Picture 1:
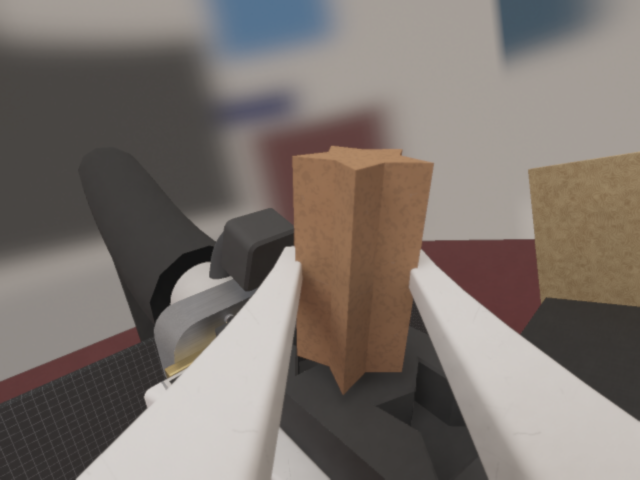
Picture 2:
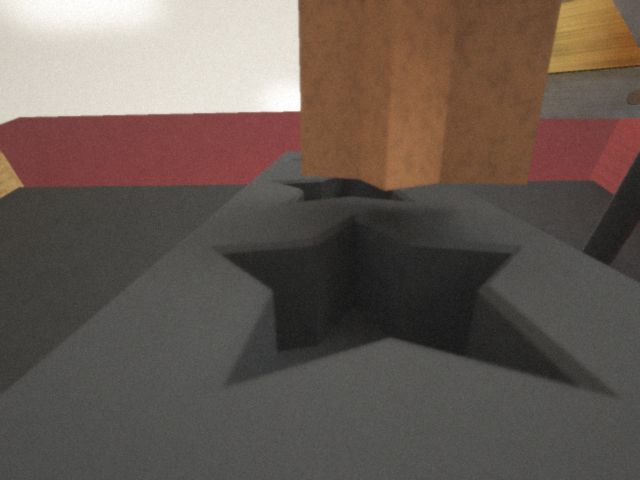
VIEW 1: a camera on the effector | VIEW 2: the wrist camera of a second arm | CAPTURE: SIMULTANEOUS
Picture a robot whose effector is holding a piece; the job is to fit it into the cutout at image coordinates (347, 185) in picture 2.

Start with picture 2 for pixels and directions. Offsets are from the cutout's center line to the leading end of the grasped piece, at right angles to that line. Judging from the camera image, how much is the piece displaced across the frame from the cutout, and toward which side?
12.7 mm toward the right
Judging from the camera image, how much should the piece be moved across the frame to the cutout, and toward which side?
12.7 mm toward the left
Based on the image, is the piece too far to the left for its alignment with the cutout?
No
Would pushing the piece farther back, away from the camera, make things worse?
No
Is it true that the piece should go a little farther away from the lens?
Yes
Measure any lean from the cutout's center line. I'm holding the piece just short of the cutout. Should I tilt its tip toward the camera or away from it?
Away from the camera.
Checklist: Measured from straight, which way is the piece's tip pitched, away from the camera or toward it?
The tip is pitched 4° toward the camera.
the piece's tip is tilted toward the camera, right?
yes
